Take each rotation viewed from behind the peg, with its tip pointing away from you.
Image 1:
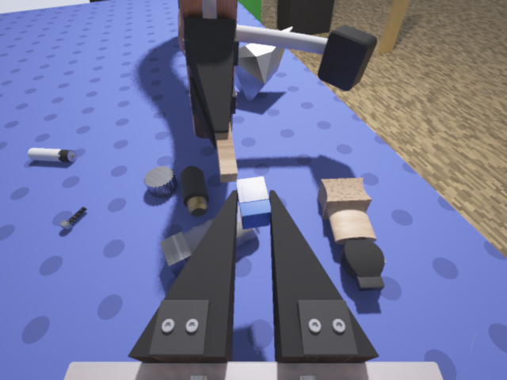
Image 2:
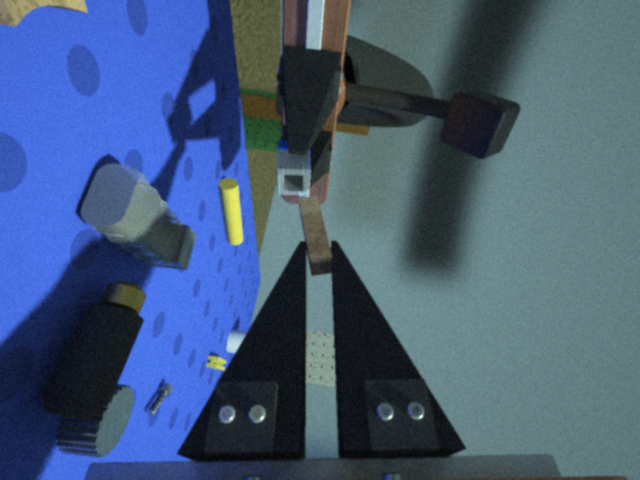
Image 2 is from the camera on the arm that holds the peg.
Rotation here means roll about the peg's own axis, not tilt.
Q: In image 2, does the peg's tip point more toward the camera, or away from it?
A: away
